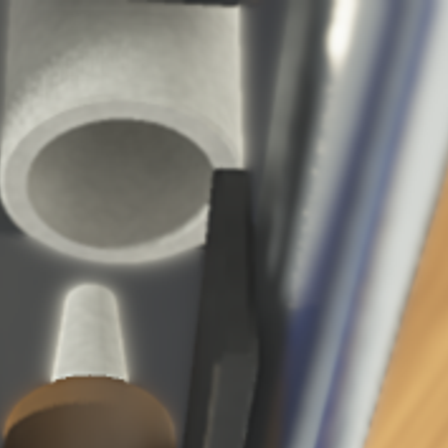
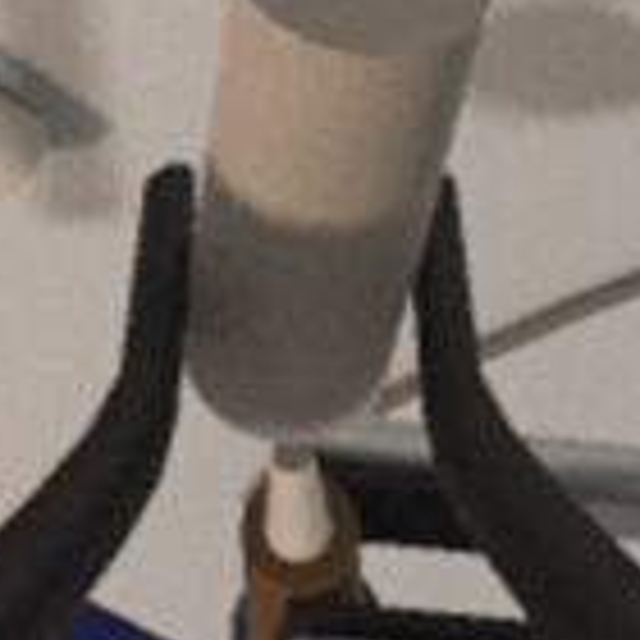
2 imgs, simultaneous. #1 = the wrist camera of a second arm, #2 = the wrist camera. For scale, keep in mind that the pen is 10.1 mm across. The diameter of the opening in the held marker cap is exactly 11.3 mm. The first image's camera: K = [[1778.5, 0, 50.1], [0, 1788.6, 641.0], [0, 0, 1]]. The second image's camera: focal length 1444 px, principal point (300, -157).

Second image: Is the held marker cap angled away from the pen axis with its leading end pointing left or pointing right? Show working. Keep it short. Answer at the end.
Leading end at (285, 350)
30 mm back along its center line: (348, 37)
If it were straight, that would be at (258, 39)
The difference has a component of 88.9 px right
At about 17.36 px/mm, that's 88.9 / 17.36 = 5.1 mm
Its rear end leans asin(5.1 / 30) = 10° that way, so its leading end points left
Final answer: left
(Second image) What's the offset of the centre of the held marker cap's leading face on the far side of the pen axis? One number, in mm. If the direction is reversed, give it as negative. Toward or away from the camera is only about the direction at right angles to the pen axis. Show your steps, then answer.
The second image: leading end at (285, 350), pen at (292, 453)
The first image: leading end at (121, 187), pen at (90, 303)
Let g be the gap along the axis, d the offset away from the second image's camera, and s the offset to the right in the second image
s ≈ 0.1 mm
In the second image it looks 6.7 mm out along the axis: 0.51 g + 0.86 d = 6.7
In the first image it looks 6.7 mm out along the axis: 0.66 g - 0.06 d + 0.74 s = 6.7
Solving: g = 10.2 mm, d = 1.7 mm
Final answer: 1.7
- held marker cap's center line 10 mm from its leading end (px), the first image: (123, 63)
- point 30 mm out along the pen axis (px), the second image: (268, 180)
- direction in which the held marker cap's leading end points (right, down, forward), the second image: [-0.13, 0.80, 0.58]
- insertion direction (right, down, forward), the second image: [0.04, 0.80, 0.59]
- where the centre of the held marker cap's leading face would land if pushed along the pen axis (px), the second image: (291, 431)
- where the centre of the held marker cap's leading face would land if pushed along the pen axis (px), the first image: (121, 303)
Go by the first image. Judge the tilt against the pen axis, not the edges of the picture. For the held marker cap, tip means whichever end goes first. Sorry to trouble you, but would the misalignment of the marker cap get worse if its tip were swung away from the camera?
Yes
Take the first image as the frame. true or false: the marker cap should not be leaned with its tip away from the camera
true
